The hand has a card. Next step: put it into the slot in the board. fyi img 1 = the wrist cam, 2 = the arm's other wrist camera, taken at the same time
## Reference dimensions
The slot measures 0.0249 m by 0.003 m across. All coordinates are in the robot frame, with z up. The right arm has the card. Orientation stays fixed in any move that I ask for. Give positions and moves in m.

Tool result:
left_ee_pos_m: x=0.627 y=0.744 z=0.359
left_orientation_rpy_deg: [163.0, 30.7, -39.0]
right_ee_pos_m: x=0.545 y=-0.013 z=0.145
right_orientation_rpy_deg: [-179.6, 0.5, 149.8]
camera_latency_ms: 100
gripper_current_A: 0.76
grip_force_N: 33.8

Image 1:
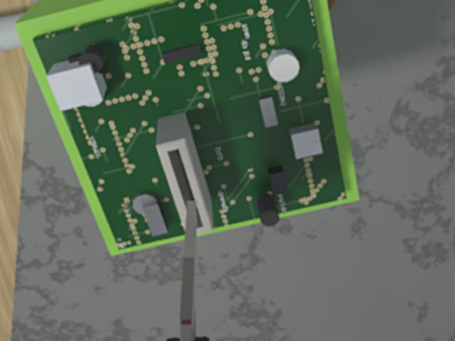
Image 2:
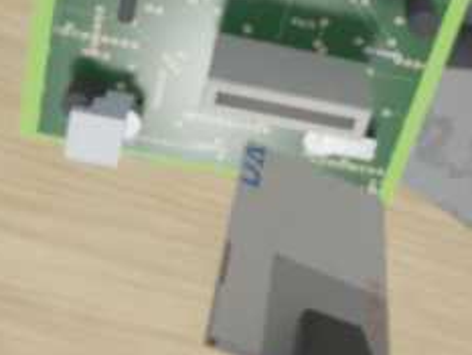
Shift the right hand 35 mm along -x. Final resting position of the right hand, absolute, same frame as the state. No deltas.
x=0.510 y=-0.013 z=0.145

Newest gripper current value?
0.76 A

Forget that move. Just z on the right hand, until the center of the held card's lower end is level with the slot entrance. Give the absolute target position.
x=0.545 y=-0.013 z=0.132
